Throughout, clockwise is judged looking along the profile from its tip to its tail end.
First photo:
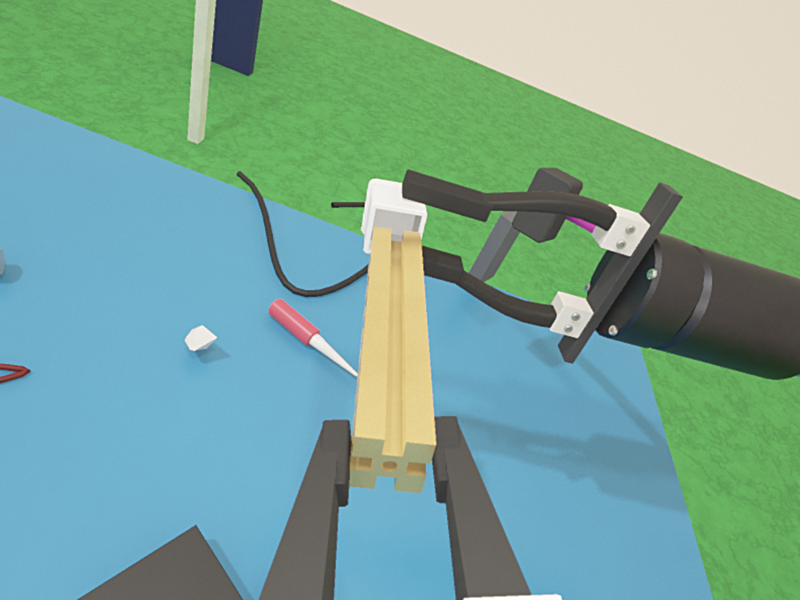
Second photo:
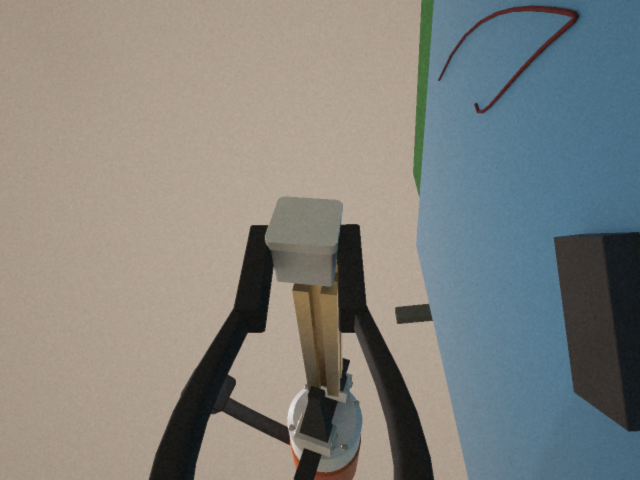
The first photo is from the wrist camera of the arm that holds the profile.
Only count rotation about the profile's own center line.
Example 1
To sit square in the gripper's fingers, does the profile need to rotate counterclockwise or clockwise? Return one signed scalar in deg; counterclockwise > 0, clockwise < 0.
-9.4
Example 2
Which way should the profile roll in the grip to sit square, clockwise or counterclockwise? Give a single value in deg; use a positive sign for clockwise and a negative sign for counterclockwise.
9.4
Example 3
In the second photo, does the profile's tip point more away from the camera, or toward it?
Toward
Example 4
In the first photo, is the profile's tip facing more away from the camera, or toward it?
Away
